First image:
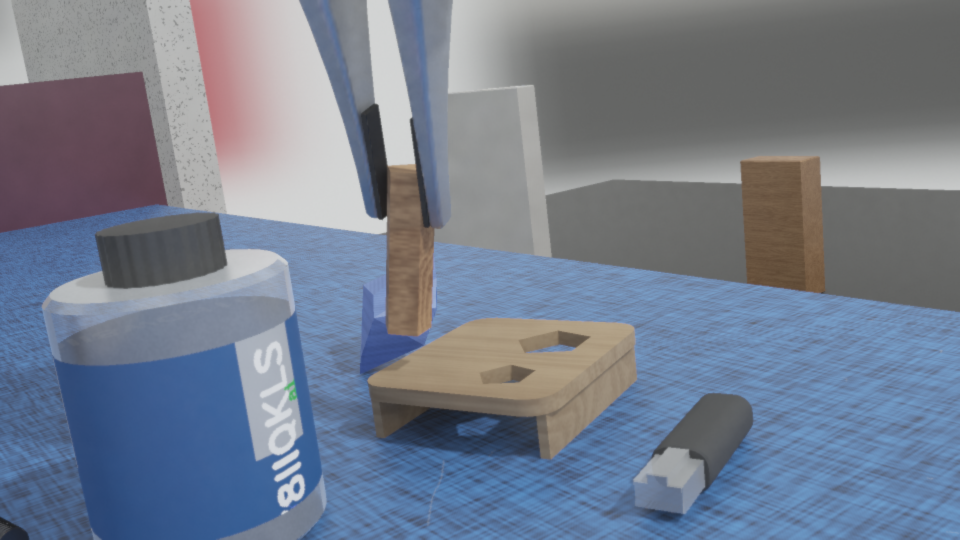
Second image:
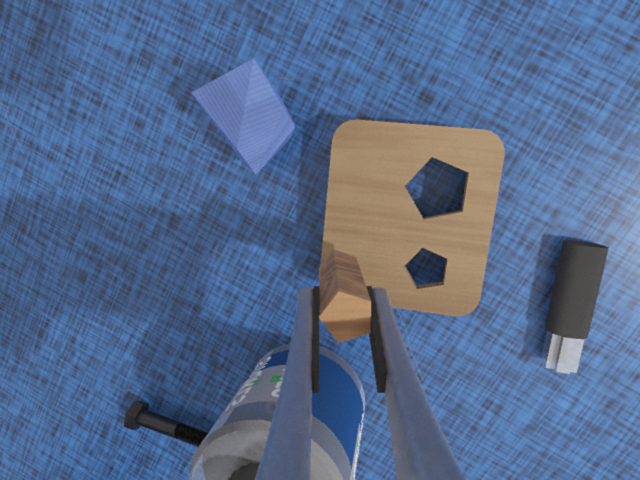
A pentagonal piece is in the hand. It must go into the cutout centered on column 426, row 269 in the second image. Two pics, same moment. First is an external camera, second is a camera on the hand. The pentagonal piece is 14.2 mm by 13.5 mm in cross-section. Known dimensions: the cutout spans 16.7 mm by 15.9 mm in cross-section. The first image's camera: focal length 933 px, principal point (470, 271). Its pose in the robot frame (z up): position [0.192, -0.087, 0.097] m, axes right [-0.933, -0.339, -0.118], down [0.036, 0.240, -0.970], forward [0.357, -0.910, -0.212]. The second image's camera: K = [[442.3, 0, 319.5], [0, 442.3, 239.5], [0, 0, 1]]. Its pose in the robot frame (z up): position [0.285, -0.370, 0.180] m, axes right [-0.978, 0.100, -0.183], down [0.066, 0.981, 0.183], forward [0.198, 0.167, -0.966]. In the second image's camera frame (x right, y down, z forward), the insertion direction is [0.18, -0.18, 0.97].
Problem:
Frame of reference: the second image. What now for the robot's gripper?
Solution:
Swing the pentagonal piece's back end 11 deg to the left, pivoting on its leading end. Twist it 5 deg clockwise, as seen from its back end. Shift the pentagonal piece 32.1 mm to the right and 2.3 mm toward the bottom of the picture. Then guide it straight in.
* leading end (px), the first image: (406, 328)
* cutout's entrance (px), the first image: (505, 374)
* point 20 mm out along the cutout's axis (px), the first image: (497, 307)
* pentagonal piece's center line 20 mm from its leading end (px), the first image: (408, 264)
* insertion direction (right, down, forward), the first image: [0.12, 0.97, 0.21]
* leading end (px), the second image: (339, 268)
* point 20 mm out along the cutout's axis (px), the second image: (429, 284)
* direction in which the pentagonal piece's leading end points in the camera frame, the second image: [0.00, -0.20, 0.98]
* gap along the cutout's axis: 12.7 mm
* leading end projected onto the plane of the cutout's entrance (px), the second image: (343, 260)
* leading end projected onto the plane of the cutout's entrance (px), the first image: (412, 368)
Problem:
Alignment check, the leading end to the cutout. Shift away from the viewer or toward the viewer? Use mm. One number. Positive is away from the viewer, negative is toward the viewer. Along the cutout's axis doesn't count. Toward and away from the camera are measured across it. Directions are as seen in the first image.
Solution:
-17.5
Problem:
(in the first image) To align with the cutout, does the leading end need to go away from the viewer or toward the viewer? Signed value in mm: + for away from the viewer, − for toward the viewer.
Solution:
-17.5
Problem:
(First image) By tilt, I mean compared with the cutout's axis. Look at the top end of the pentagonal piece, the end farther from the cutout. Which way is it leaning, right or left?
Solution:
Right
